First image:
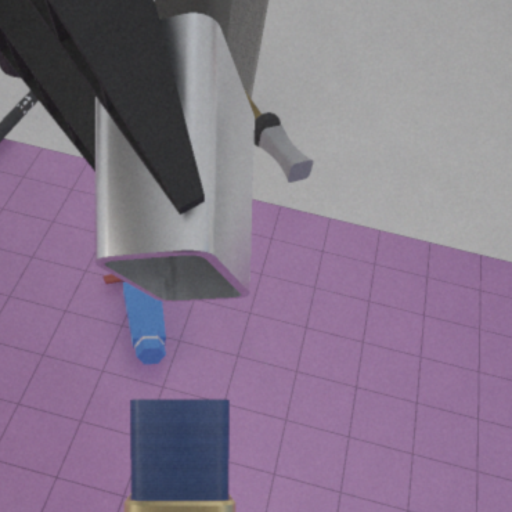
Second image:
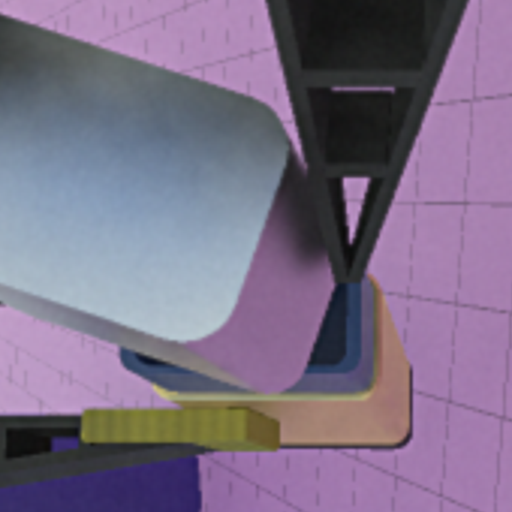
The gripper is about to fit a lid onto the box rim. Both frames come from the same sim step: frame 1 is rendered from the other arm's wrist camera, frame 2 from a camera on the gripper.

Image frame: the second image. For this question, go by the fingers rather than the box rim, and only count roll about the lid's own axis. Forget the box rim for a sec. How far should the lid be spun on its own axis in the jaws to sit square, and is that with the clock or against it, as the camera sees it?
19 degrees against the clock
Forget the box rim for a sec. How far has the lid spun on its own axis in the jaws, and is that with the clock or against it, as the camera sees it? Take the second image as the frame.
19 degrees with the clock
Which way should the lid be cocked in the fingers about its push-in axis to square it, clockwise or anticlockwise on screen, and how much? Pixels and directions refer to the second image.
anticlockwise, 19°
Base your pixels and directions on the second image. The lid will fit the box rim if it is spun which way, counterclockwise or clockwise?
counterclockwise
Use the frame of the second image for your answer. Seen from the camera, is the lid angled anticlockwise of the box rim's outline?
No
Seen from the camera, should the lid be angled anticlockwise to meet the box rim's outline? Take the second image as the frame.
Yes
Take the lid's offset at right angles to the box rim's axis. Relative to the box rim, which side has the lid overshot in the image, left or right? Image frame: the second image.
Left
